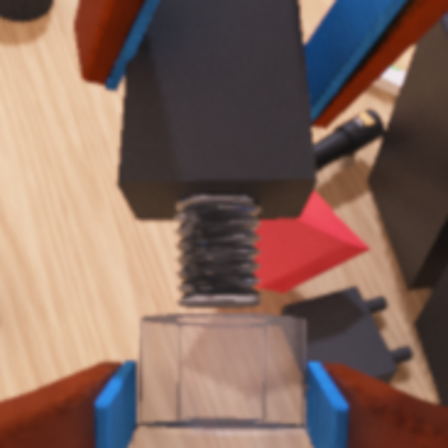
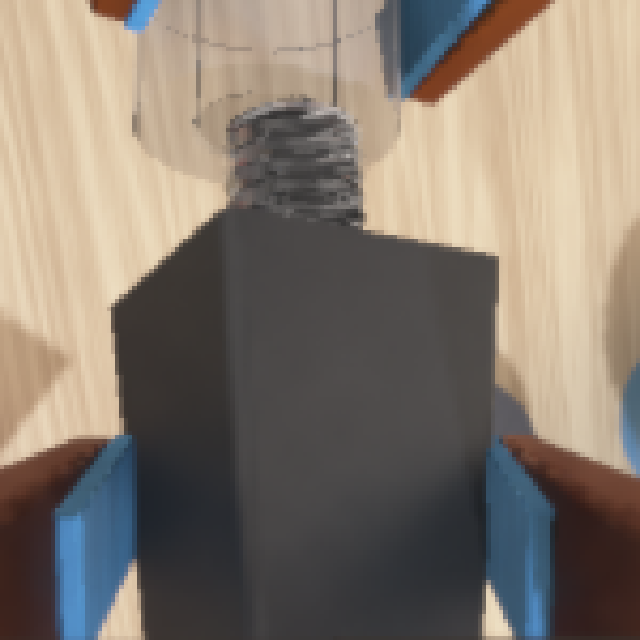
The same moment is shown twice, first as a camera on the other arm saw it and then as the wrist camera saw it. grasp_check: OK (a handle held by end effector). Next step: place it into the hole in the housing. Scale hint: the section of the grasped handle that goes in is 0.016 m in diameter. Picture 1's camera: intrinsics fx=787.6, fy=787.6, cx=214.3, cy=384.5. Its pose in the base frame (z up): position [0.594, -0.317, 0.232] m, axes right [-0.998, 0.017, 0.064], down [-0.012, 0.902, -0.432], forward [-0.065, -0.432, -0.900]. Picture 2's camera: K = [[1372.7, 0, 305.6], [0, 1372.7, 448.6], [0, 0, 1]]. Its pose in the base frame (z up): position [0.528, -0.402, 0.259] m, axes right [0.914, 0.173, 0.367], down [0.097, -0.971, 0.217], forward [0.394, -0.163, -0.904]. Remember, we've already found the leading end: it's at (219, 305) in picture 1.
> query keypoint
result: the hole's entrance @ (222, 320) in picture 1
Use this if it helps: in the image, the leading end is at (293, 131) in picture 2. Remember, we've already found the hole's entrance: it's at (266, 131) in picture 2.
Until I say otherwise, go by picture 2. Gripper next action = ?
Move the handle 0.30 cm to the left and 0.44 cm away from the viewer. Then guide it straight in.
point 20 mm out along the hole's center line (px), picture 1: (223, 214)
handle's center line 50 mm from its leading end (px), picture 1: (215, 30)
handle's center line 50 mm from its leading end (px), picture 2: (306, 566)
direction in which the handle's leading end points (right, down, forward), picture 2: [-0.03, -0.97, 0.24]
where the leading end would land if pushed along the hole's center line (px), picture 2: (293, 112)
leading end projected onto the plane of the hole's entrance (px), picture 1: (218, 318)

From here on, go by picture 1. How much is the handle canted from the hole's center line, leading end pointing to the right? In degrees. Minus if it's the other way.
1

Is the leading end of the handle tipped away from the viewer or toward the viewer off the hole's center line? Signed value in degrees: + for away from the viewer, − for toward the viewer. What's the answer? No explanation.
1
